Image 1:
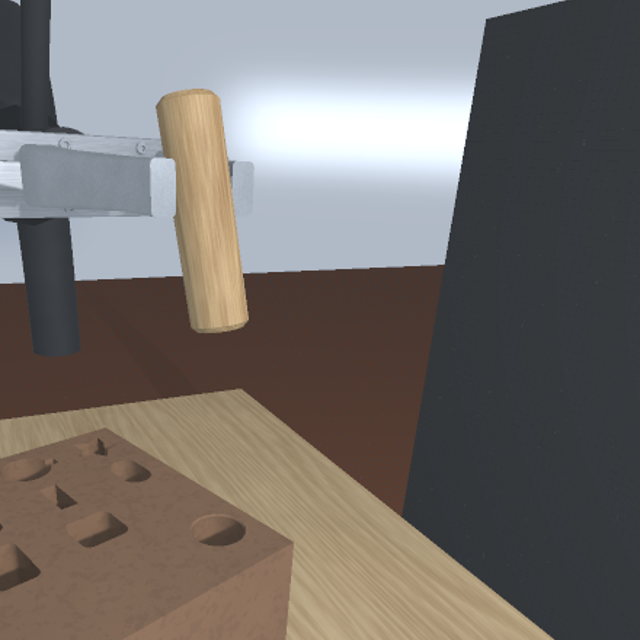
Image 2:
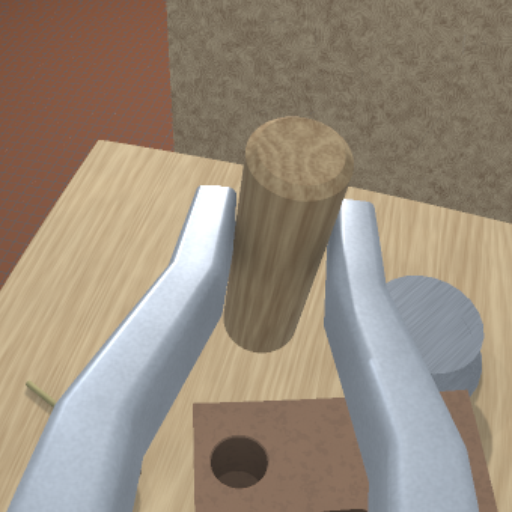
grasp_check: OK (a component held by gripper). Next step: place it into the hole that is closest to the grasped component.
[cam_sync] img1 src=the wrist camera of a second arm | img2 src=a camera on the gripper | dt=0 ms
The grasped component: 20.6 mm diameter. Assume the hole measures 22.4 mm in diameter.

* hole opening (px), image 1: [218, 529]
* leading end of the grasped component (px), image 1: [220, 328]
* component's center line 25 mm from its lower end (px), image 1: [210, 256]
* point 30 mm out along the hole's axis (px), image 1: [219, 466]
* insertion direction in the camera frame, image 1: [-0.04, 0.91, 0.40]
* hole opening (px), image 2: [239, 461]
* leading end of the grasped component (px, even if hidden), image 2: [259, 321]
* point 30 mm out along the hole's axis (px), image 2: [241, 427]
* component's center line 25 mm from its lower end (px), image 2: [270, 279]
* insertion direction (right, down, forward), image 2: [-0.02, 0.63, 0.78]
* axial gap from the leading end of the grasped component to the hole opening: 87.9 mm
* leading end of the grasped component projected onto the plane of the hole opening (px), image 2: [248, 453]
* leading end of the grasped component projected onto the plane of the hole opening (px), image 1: [216, 536]
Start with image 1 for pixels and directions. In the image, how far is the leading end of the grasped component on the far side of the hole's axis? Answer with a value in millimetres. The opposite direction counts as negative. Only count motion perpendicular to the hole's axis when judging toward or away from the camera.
-5.0
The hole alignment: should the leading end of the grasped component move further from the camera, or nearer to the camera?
further
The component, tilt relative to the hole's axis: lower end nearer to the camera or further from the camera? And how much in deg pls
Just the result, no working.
7° nearer
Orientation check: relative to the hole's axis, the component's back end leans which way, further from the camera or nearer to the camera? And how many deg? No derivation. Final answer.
7° further
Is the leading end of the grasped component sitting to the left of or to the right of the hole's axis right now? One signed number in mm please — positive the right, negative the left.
-0.7
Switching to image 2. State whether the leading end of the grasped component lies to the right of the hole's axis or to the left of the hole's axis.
right
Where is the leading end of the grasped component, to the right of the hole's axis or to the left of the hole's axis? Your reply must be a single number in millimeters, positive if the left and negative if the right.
-3.4
